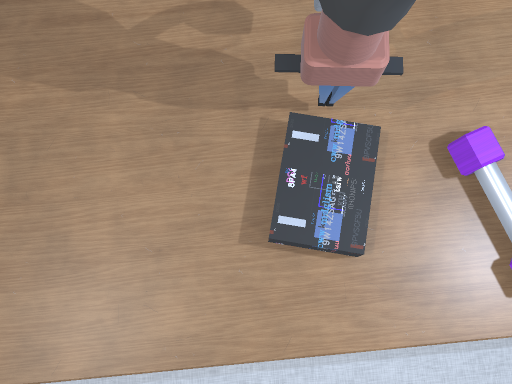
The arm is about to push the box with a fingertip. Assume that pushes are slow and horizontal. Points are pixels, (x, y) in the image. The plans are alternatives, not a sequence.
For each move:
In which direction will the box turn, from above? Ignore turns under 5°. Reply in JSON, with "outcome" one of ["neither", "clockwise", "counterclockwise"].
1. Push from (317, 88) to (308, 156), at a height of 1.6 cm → {"outcome": "counterclockwise"}
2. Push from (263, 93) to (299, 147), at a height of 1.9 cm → {"outcome": "clockwise"}
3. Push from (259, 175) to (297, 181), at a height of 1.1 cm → {"outcome": "neither"}
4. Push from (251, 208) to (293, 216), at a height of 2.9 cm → {"outcome": "counterclockwise"}
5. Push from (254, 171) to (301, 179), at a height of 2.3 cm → {"outcome": "neither"}
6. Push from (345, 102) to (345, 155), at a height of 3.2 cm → {"outcome": "clockwise"}
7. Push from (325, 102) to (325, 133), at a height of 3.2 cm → {"outcome": "neither"}
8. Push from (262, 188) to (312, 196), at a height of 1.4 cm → {"outcome": "counterclockwise"}
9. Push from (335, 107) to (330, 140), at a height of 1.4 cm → {"outcome": "neither"}
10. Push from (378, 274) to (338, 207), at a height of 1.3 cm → {"outcome": "clockwise"}
